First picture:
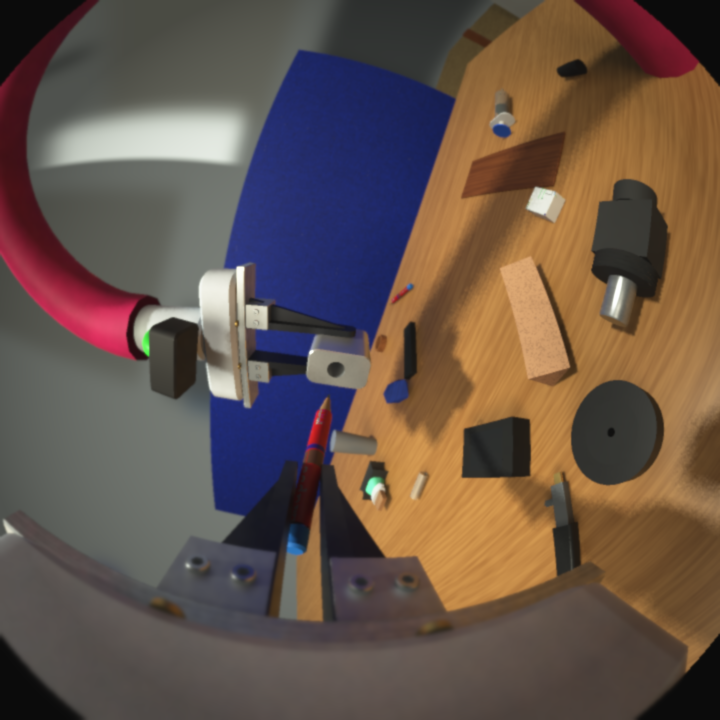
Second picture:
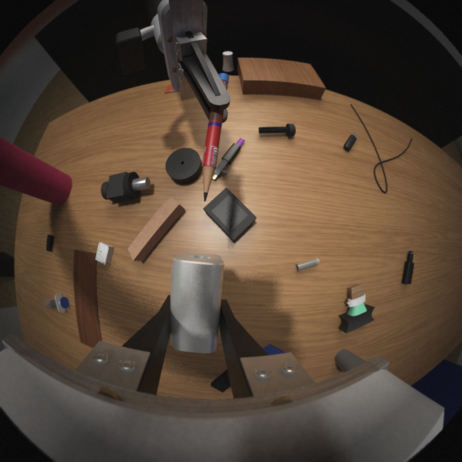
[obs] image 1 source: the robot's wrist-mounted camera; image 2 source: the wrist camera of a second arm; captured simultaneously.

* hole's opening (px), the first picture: (336, 369)
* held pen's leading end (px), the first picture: (329, 394)
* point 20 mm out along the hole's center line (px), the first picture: (334, 386)
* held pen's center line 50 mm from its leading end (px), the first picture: (313, 461)
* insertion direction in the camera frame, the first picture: [-0.02, -0.45, 0.89]
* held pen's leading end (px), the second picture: (204, 201)
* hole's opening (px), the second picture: (200, 257)
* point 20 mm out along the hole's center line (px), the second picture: (203, 219)
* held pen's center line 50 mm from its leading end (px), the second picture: (215, 119)
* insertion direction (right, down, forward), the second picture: [-0.09, 0.99, -0.04]
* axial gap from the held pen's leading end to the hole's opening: 2.93 cm
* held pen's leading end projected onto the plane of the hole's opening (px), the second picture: (199, 257)
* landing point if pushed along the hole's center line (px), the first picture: (332, 369)

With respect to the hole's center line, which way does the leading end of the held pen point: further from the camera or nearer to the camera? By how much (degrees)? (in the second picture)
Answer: further, 3 degrees

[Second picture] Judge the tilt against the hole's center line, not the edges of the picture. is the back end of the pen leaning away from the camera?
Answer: no

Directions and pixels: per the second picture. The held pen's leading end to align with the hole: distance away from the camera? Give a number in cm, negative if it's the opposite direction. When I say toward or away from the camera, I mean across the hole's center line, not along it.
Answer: 0.23

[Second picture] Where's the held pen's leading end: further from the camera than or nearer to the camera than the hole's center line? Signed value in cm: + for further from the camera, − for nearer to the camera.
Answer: -0.23

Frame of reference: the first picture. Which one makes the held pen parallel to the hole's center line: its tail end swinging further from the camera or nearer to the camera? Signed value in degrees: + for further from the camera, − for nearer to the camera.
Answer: 0
